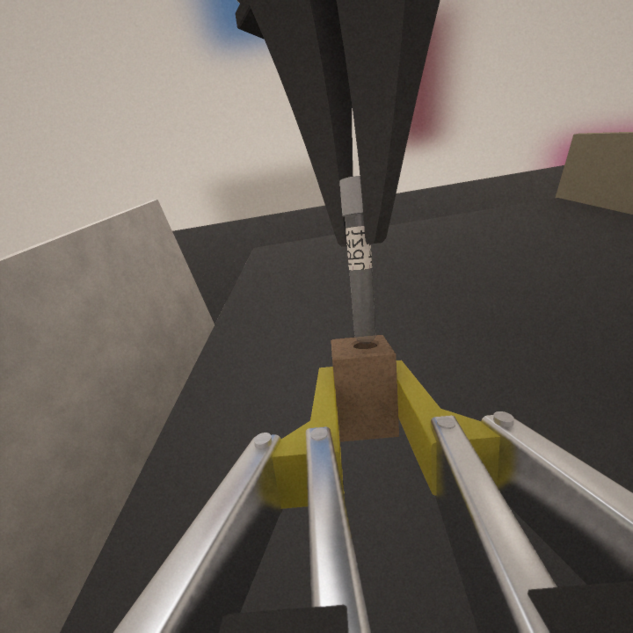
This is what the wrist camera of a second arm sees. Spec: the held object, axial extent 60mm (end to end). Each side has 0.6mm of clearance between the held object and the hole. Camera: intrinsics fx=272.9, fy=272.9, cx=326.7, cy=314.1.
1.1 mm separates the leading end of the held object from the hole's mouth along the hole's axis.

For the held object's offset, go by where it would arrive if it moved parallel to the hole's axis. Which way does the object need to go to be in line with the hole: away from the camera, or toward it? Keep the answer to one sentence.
It needs to go away from the camera.
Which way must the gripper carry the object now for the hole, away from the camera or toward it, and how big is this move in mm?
Away from the camera, 2 mm.
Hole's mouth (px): (365, 343)
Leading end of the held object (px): (365, 343)
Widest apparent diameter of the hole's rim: 24 px
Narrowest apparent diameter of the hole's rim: 8 px
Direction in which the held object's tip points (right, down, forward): [0.10, 0.97, 0.24]
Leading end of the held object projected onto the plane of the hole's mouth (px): (365, 346)
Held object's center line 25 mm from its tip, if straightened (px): (361, 280)
